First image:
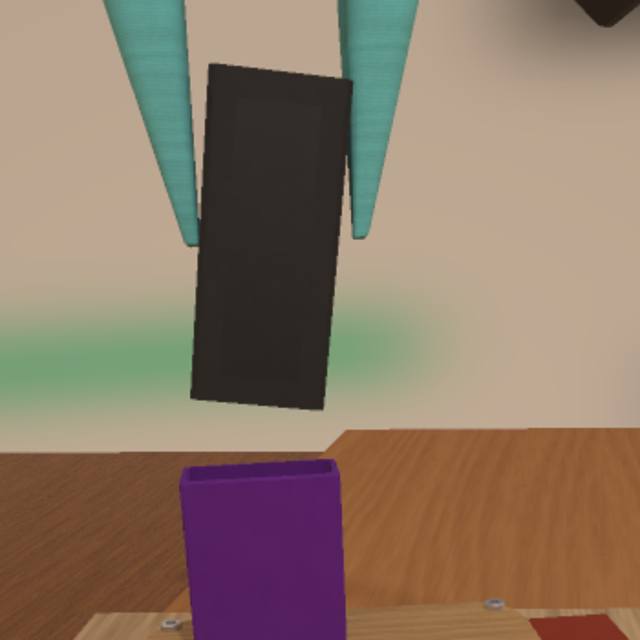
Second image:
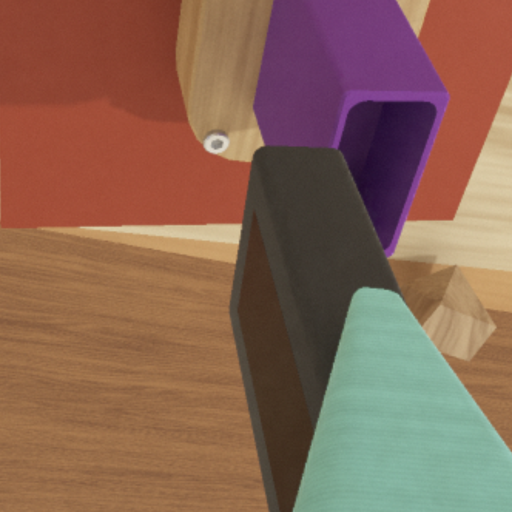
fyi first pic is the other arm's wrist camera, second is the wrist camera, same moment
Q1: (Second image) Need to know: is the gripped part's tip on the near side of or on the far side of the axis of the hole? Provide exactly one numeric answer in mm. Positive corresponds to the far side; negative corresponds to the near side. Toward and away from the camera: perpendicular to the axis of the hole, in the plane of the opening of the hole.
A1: -6.9
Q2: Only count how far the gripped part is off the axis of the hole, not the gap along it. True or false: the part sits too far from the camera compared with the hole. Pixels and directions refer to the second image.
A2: False
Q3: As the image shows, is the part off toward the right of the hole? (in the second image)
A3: No
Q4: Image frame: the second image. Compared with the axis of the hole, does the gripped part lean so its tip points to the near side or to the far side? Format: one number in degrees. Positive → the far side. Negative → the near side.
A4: 9
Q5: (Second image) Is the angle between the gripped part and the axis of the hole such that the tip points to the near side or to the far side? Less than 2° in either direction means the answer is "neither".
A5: far side
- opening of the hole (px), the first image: (259, 470)
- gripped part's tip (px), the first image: (257, 402)
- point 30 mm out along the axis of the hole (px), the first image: (248, 304)
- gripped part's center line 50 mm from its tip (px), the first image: (277, 126)
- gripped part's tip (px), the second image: (283, 236)
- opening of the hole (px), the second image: (370, 183)
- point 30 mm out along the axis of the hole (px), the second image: (444, 358)
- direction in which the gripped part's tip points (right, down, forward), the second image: [-0.15, -0.57, 0.80]
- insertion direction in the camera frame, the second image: [-0.19, -0.68, 0.70]
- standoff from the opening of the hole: 10.3 mm
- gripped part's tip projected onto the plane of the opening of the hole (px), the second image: (266, 181)
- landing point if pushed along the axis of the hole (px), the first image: (260, 454)
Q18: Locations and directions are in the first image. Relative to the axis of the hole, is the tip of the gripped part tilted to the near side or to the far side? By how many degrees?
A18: near side, 4°
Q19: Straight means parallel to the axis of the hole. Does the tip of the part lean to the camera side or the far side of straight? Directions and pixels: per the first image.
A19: It leans to the camera side, by 4°.
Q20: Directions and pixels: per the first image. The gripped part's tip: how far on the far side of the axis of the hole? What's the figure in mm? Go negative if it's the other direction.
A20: 14.6
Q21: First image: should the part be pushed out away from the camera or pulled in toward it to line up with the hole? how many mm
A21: pulled in toward the camera, 14.6 mm
